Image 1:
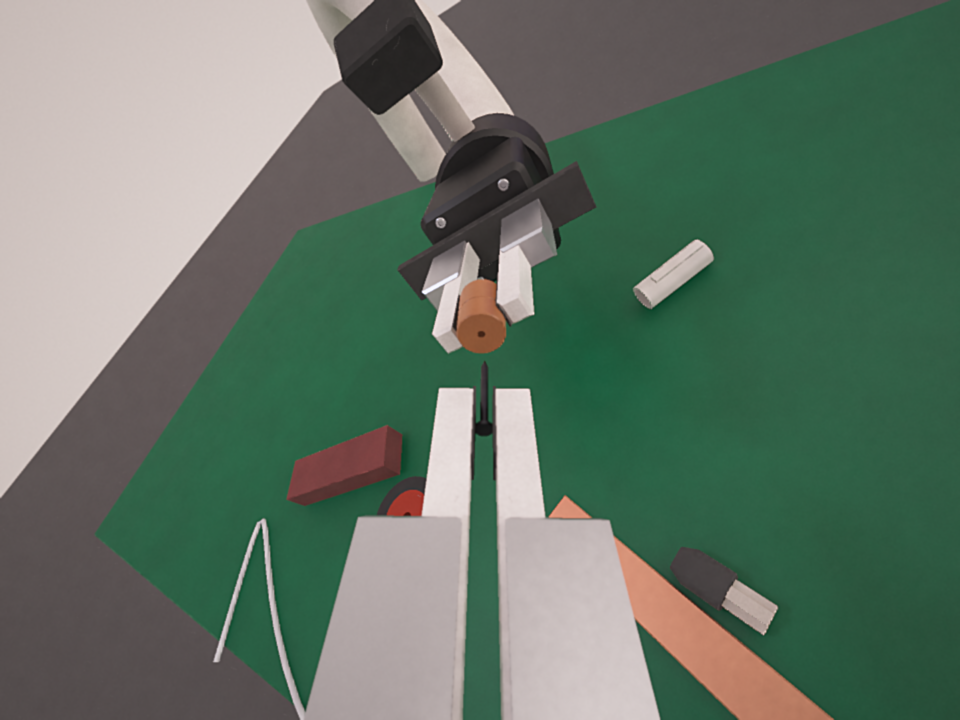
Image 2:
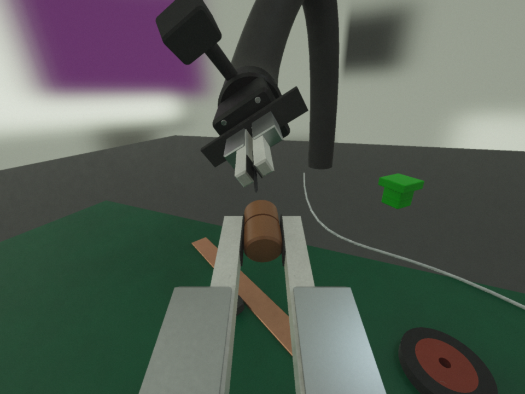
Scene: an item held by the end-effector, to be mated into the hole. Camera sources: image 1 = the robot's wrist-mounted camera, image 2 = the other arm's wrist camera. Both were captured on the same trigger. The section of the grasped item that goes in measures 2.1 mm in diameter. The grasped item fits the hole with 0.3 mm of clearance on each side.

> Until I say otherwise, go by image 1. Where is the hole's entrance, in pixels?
(481, 334)
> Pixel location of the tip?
(484, 360)
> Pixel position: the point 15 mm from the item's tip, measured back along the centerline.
(484, 395)
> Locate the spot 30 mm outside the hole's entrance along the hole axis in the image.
(480, 397)
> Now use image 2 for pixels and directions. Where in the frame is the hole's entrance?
(260, 212)
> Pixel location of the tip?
(256, 192)
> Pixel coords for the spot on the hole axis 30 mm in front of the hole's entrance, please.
(258, 179)
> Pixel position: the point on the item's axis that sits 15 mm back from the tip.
(255, 177)
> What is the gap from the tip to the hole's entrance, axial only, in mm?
15.8
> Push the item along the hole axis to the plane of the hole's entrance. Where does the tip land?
(257, 211)
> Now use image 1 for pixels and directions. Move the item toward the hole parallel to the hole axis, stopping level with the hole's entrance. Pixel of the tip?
(484, 330)
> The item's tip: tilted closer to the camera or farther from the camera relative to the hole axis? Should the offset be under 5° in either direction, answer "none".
none
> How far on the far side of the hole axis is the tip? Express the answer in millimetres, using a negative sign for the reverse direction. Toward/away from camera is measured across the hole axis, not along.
-1.3
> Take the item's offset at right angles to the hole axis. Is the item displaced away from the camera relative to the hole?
No
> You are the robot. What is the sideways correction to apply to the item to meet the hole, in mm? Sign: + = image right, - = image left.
-1.2 mm
